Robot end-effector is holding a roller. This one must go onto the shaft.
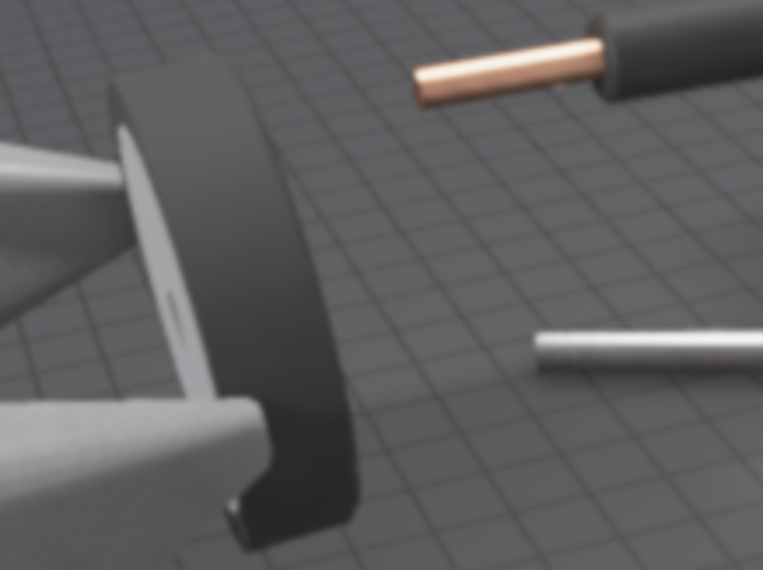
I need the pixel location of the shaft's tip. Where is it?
(417, 90)

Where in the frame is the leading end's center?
(285, 289)

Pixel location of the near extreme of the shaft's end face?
(421, 89)

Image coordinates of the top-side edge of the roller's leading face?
(219, 52)

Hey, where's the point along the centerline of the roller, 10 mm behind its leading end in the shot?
(182, 318)

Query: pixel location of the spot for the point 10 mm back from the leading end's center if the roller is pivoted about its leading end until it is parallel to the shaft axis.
(179, 309)

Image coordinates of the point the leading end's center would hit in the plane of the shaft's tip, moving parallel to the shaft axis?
(493, 250)

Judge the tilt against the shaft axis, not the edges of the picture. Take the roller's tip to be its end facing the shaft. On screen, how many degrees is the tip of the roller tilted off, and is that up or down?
5°, up

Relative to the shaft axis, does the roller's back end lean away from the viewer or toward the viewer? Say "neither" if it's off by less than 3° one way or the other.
neither

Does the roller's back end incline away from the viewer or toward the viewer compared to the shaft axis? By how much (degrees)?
toward, 1°

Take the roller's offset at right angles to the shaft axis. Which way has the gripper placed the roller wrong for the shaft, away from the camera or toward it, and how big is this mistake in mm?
Toward the camera, 21.6 mm.

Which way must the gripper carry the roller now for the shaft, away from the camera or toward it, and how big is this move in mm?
Away from the camera, 21.6 mm.

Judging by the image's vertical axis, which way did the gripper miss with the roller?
Down

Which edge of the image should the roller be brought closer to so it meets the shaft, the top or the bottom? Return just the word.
top
